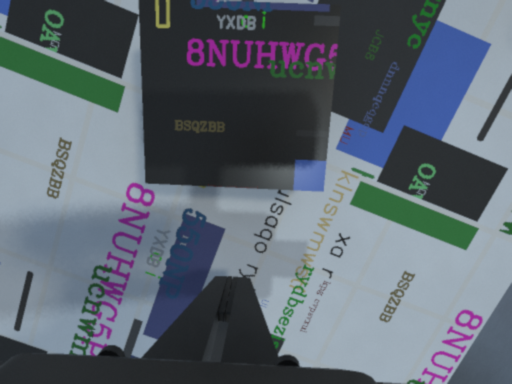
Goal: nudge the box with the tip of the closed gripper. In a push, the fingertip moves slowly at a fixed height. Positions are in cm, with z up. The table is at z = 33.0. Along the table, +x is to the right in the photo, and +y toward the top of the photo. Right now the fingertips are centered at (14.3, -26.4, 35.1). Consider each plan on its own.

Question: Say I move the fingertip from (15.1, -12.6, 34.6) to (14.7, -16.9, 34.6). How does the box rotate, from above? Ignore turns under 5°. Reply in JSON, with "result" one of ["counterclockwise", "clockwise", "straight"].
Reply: {"result": "straight"}

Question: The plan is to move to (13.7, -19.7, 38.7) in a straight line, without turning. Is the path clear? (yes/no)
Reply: yes

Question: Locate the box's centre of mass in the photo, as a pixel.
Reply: (239, 107)

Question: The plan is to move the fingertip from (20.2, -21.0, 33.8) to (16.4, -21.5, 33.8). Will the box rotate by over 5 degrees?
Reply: Yes.

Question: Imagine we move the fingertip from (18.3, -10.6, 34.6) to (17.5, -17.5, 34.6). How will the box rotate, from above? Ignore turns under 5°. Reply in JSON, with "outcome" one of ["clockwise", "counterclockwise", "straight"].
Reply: {"outcome": "clockwise"}

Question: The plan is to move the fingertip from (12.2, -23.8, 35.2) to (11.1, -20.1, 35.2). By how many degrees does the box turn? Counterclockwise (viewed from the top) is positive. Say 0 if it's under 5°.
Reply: -19

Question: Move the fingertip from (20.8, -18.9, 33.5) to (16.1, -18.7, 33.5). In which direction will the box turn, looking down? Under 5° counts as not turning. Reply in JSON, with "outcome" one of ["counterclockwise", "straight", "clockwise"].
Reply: {"outcome": "straight"}

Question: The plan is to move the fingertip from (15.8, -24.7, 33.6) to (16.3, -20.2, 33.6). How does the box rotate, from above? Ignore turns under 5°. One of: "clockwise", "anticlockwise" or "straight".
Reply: anticlockwise

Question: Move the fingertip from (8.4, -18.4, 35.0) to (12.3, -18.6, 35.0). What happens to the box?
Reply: It slides along with almost no turn.

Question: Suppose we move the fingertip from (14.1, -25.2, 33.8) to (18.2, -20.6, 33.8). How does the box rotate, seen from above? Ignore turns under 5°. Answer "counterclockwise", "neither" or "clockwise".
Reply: counterclockwise
